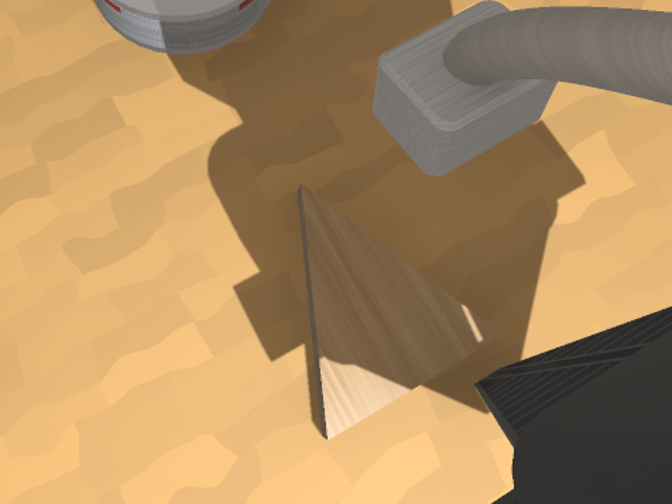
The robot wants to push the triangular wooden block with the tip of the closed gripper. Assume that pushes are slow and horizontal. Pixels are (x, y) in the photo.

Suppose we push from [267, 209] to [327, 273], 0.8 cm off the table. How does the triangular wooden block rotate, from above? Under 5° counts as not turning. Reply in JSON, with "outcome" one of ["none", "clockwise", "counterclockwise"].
{"outcome": "clockwise"}
